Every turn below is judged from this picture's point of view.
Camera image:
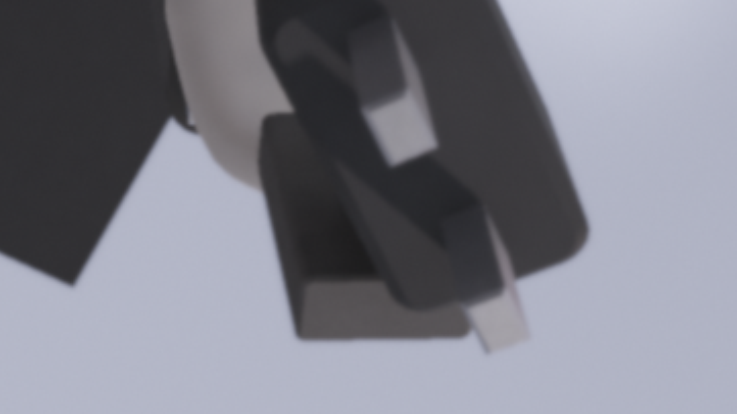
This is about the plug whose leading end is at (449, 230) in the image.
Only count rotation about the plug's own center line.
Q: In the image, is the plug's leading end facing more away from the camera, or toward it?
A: toward
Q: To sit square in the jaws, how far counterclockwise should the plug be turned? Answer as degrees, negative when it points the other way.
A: -28
